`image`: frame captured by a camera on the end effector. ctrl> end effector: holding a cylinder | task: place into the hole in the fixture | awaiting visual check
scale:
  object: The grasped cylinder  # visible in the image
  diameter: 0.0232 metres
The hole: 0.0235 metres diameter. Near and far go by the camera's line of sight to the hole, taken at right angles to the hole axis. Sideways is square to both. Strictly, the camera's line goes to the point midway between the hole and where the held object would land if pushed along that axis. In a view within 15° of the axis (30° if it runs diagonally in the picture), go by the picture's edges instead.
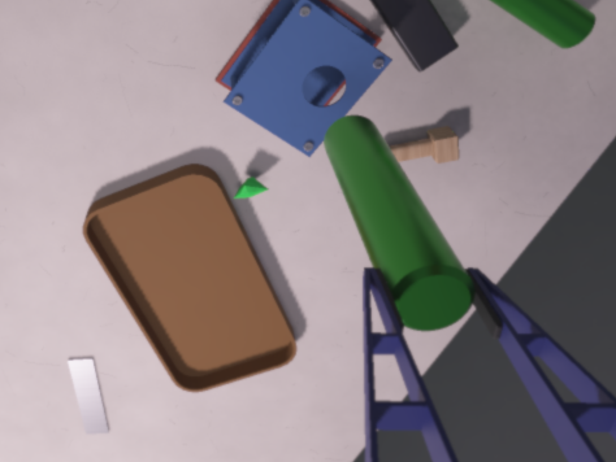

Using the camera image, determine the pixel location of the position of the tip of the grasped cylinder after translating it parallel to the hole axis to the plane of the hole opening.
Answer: [320, 79]
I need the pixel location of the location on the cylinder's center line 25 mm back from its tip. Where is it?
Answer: [364, 165]
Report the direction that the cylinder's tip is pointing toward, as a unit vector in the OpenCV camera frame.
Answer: [0.02, -0.45, 0.89]
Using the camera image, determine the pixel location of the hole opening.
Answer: [324, 86]
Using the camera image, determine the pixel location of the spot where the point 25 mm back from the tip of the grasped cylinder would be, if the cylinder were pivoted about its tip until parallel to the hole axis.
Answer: [364, 165]
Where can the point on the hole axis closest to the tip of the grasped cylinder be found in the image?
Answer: [355, 147]
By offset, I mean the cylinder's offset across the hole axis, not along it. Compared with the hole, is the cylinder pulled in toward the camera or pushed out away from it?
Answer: Pulled in
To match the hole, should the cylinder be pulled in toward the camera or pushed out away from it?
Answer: Pushed out
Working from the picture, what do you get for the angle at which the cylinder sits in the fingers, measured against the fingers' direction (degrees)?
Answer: 0.0
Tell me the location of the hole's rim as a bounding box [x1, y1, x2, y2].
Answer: [302, 65, 346, 107]
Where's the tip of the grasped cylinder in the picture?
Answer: [350, 138]
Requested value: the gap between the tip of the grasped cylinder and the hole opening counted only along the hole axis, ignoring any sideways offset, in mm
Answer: 75.0
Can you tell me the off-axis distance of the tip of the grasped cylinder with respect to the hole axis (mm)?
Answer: 4.8
